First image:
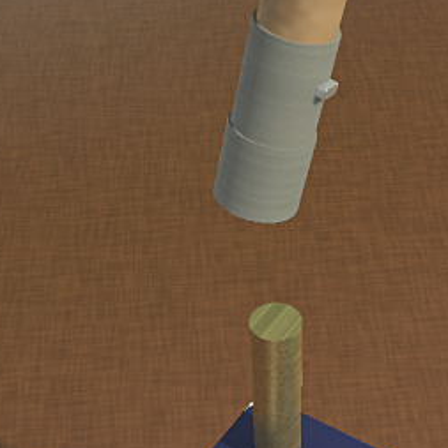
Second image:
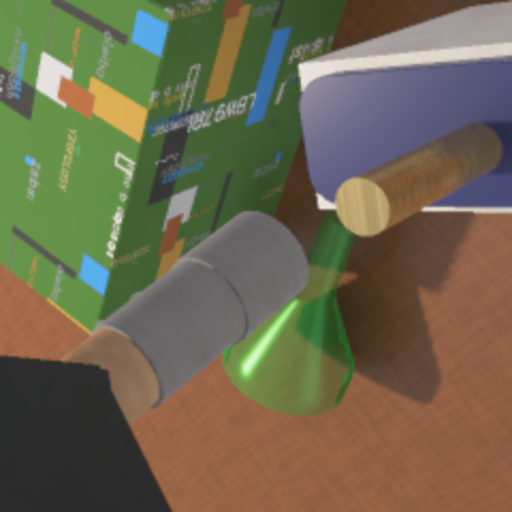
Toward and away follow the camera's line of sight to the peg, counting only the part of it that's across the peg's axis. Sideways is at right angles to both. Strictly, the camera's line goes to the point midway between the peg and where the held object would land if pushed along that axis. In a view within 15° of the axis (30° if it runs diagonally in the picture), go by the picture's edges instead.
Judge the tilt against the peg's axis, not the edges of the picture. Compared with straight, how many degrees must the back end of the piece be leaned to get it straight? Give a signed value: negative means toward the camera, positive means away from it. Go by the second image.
-12°
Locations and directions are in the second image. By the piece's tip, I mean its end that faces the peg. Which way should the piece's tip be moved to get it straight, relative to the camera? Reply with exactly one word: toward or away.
away
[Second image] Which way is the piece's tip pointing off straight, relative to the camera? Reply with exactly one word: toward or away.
toward
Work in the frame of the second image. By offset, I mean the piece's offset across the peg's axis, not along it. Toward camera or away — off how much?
3.3 mm toward the camera.
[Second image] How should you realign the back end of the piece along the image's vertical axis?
Tilt it up
